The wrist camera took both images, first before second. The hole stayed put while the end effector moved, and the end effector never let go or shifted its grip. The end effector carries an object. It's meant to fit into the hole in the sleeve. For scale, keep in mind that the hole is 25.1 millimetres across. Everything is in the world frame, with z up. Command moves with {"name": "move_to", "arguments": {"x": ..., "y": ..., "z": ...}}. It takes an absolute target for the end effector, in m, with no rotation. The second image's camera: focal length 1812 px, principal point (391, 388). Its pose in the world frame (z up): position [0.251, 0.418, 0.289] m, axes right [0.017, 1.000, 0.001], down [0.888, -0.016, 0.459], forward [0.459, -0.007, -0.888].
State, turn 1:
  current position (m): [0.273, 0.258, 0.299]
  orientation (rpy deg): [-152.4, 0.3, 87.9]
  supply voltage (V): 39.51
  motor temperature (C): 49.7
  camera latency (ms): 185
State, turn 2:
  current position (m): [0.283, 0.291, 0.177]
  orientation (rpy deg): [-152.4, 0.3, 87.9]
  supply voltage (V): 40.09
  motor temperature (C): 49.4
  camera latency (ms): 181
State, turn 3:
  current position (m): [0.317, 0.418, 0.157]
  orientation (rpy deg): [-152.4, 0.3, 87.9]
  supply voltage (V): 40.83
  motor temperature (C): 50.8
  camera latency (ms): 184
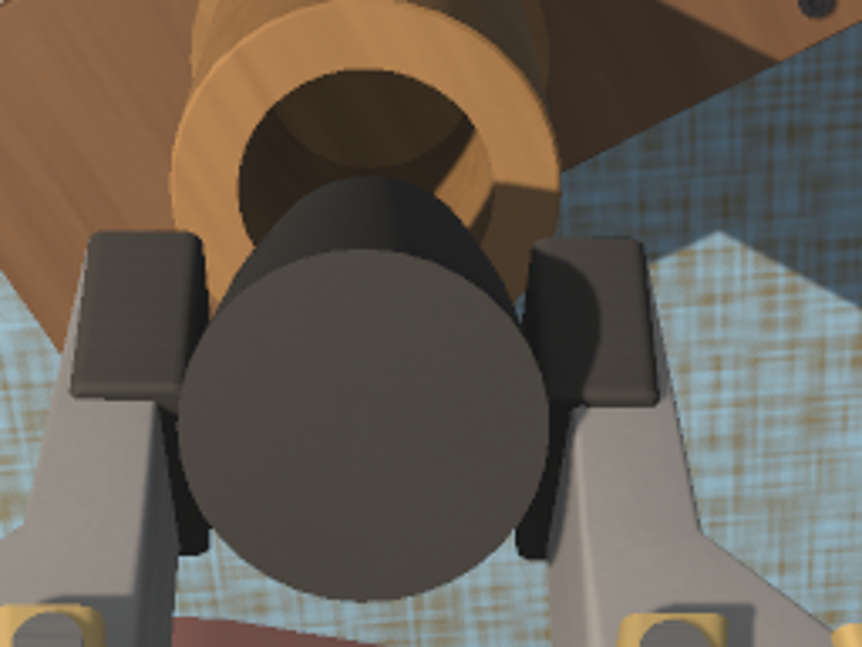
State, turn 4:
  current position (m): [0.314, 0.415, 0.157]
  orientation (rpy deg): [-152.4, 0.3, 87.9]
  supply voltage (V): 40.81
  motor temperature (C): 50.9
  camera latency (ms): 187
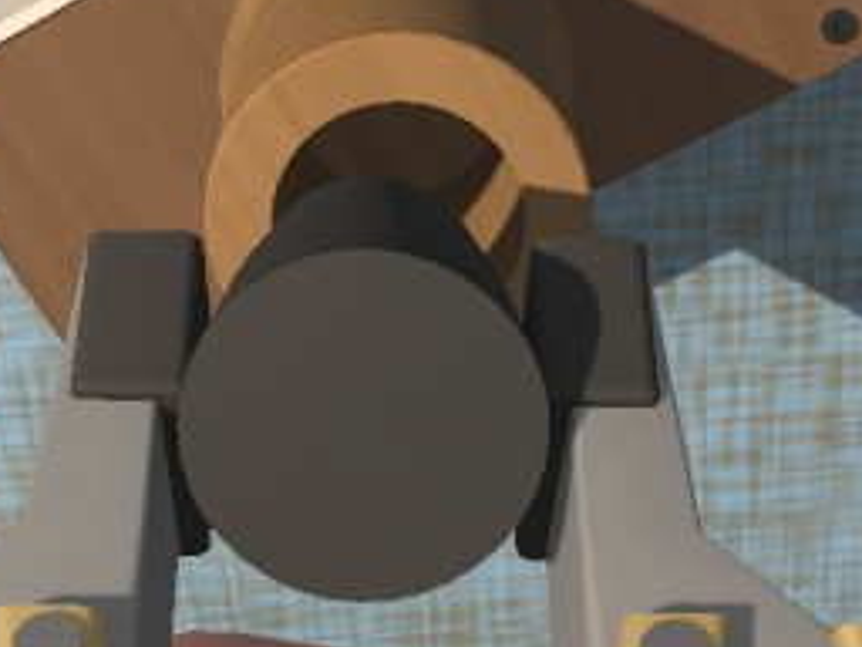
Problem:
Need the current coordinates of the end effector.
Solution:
[0.314, 0.415, 0.157]

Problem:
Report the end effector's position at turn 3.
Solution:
[0.317, 0.418, 0.157]

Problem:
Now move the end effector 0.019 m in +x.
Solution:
{"name": "move_to", "arguments": {"x": 0.333, "y": 0.415, "z": 0.157}}
